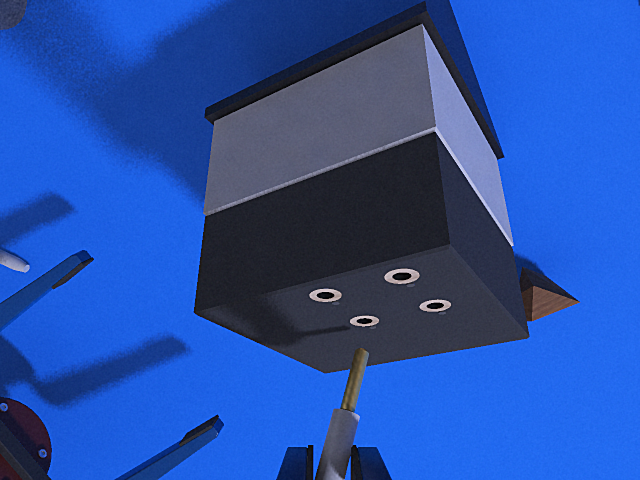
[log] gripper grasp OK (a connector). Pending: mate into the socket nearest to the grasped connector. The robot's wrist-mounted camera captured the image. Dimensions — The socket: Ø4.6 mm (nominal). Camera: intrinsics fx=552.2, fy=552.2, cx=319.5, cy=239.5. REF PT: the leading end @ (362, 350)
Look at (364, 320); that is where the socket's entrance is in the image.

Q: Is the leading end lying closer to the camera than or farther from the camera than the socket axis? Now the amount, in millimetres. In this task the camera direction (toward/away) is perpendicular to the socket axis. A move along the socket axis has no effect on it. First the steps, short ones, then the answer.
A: Leading end at (362, 350), socket at (364, 320)
Gap along the axis ≈ 7.6 mm
Pushed straight in, it lands at (361, 324)
Its miss has a component of 3.5 px farther from the camera
Scale that way ≈ 1.26 px/mm
Offset = 3.5 / 1.26 = 2.8 mm
Answer: Farther, 2.8 mm

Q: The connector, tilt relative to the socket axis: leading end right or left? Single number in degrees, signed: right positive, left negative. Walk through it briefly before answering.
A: Leading end at (362, 350)
30 mm back along its center line: (334, 459)
If it were straight, that would be at (367, 464)
The difference has a component of 32.4 px left
At about 3.93 px/mm, that's 32.4 / 3.93 = 8.2 mm
Its back end leans asin(8.2 / 30) = 16° that way, so its leading end points right
Answer: 16

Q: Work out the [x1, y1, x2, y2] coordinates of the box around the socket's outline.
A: [356, 318, 372, 323]

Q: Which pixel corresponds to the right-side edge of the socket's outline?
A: (372, 320)

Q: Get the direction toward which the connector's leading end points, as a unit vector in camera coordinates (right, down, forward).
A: [0.28, -0.84, 0.47]

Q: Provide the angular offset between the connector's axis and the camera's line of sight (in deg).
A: 71 degrees

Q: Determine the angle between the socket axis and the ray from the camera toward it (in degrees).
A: 69 degrees

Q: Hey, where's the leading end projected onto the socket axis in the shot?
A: (365, 346)

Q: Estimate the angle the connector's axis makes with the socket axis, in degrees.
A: 16 degrees

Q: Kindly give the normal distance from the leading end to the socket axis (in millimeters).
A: 2.9 mm
